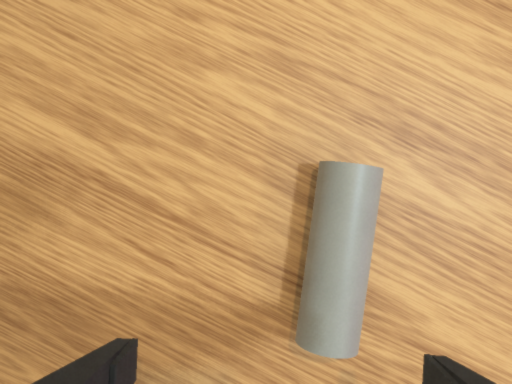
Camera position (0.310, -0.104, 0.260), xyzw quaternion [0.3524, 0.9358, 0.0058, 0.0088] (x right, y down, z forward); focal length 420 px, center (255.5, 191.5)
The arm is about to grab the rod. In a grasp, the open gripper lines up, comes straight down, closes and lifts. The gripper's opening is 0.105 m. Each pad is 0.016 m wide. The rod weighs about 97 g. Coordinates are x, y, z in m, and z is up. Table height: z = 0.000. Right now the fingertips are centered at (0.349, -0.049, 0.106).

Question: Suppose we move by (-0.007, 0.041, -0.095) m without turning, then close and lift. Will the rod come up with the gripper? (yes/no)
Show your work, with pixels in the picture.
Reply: Open fingertips: (238, 337) and (415, 347)
Their height above the table: 0.011 m
Way in: clear.
The fingers overlap it by 0.025 m from their tips.
Width at the pads: 0.036 m
Once gripped, the pads press on it head-on.
Weight: about 97 g
Center of mass: (338, 255), 0.051 m horizontally from the middle of where it's gripped
The pads can hold that.
Answer: yes

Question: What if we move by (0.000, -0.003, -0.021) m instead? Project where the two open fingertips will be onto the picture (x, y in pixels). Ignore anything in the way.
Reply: (147, 334) and (399, 348)

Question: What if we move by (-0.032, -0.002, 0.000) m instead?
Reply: (199, 298) and (485, 313)

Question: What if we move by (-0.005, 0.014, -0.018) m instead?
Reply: (182, 359) and (436, 373)
